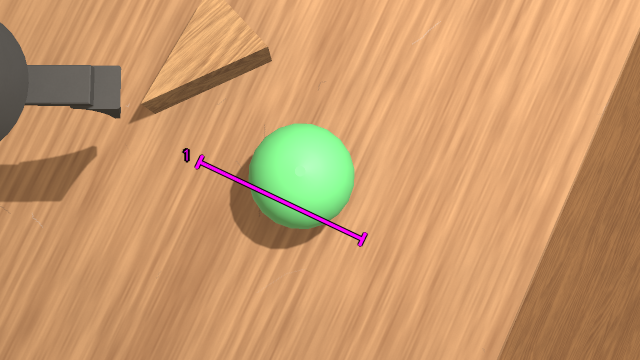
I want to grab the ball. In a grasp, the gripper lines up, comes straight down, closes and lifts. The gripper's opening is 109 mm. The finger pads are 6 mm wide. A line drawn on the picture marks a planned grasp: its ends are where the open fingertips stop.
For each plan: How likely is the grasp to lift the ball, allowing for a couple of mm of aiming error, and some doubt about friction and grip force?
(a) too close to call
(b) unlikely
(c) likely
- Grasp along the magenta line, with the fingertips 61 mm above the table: b
